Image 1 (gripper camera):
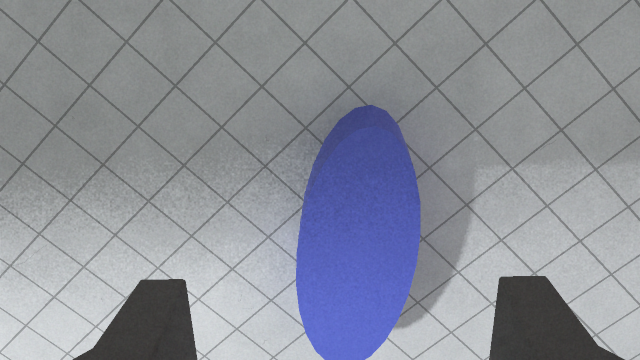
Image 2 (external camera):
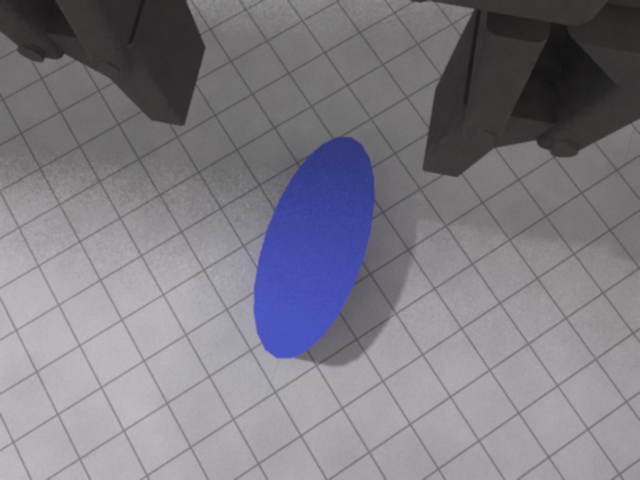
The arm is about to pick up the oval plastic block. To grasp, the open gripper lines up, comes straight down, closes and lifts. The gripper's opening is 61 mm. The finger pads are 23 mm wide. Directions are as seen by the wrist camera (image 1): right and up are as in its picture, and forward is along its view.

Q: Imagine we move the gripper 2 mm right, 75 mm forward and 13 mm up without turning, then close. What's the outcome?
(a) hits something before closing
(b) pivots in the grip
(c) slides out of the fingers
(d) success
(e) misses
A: d
